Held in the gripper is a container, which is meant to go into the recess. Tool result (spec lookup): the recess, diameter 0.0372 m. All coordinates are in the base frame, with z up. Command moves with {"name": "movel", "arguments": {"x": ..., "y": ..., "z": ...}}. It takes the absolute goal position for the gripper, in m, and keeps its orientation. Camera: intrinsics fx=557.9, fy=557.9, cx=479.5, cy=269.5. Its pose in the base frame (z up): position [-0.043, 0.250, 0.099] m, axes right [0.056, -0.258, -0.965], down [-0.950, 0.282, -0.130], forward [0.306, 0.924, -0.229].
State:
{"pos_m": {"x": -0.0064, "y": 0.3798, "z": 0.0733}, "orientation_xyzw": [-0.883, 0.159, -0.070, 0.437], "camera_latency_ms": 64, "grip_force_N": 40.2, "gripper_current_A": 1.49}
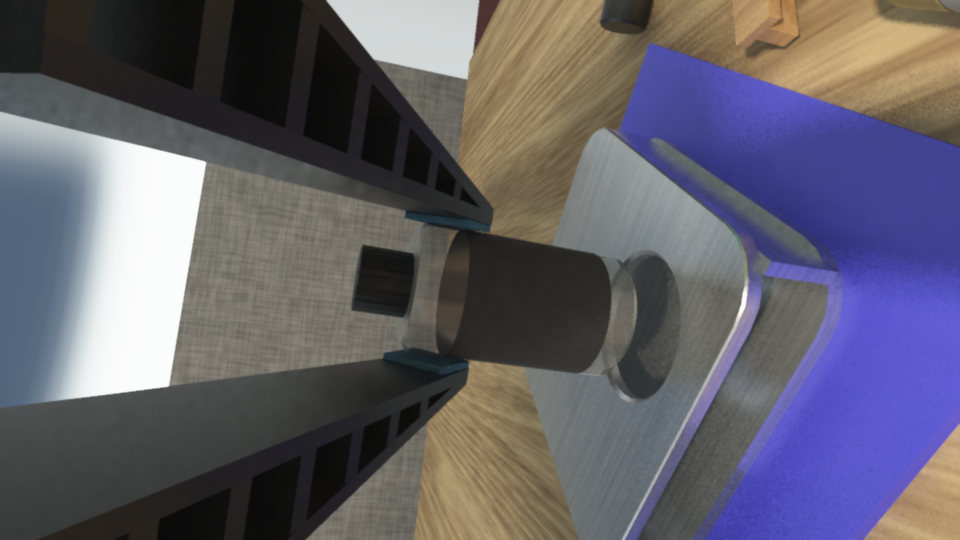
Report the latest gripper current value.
1.49 A
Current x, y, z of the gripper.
{"x": -0.0064, "y": 0.3798, "z": 0.0733}
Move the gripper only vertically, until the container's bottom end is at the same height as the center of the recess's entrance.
{"name": "movel", "arguments": {"x": -0.0064, "y": 0.3798, "z": 0.0677}}
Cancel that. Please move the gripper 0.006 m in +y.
{"name": "movel", "arguments": {"x": -0.0064, "y": 0.3858, "z": 0.0733}}
